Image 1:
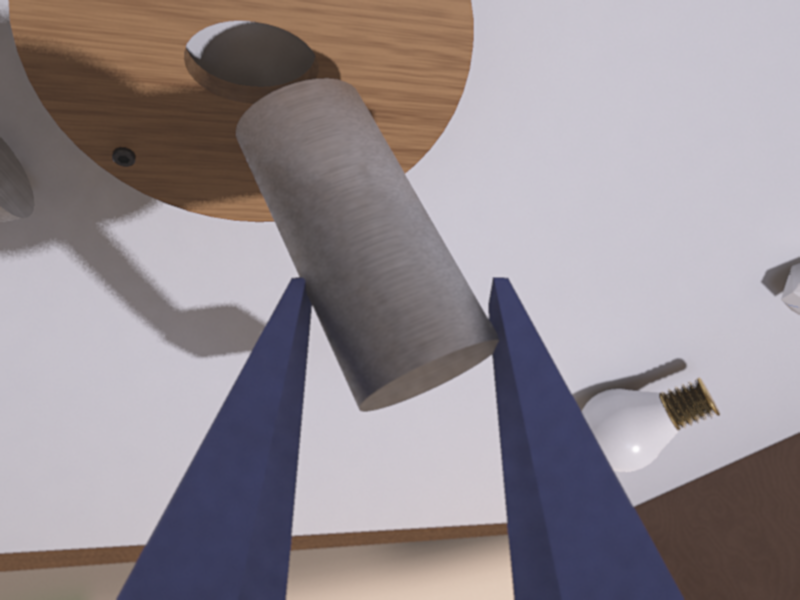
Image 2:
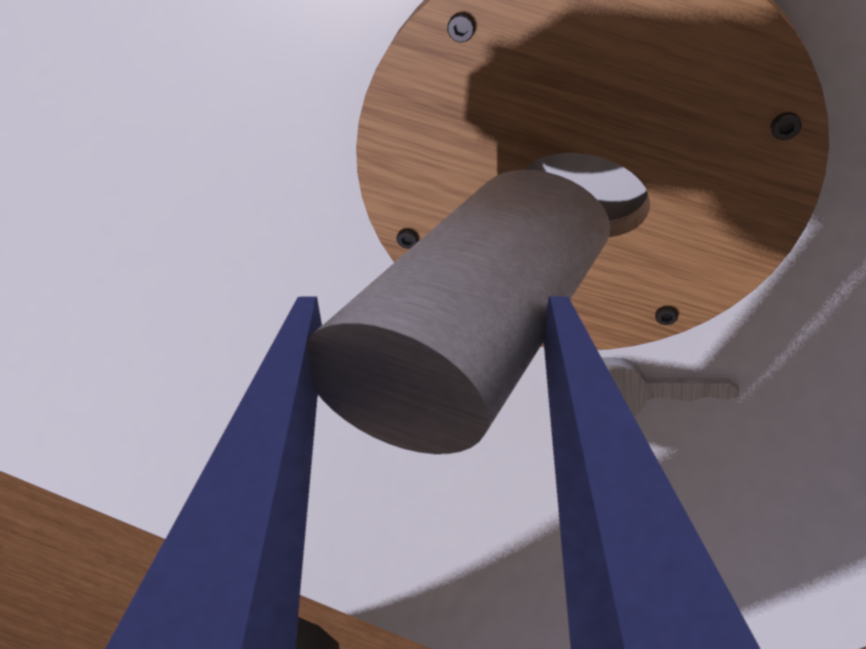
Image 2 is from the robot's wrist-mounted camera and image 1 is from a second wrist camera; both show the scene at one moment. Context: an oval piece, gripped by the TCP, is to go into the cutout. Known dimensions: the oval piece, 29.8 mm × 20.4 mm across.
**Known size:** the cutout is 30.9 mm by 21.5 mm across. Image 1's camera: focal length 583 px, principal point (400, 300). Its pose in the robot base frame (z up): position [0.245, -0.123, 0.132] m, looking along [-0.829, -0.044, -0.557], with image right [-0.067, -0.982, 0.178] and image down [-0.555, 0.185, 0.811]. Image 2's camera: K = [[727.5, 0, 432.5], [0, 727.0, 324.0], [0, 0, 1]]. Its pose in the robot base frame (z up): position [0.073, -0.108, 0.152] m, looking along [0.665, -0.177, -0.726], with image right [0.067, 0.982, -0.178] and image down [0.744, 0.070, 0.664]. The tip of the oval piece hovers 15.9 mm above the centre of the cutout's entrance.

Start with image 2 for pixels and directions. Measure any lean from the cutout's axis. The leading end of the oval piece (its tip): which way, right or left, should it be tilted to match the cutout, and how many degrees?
Left, 15°
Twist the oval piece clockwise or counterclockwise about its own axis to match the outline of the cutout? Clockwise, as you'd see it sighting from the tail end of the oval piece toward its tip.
clockwise
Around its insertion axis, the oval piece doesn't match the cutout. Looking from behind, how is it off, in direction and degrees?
Counter-clockwise by 12°
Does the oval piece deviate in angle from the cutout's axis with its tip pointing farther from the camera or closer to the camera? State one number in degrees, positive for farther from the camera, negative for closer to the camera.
11
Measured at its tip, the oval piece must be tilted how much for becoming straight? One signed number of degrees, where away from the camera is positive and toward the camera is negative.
-11°
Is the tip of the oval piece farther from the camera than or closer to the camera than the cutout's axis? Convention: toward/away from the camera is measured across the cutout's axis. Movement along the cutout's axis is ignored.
closer
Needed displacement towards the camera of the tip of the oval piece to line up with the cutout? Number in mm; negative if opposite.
-4.3
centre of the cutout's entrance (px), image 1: (253, 65)
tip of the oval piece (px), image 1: (299, 117)
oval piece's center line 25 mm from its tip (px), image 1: (342, 201)
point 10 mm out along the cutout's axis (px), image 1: (255, 91)
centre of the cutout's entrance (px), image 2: (583, 197)
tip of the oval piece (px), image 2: (540, 217)
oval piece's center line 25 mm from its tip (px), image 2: (498, 266)
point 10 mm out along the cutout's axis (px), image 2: (581, 221)
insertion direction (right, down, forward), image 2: [0.18, -0.66, 0.73]
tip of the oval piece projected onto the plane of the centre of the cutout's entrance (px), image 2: (545, 178)
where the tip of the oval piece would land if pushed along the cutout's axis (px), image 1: (294, 75)
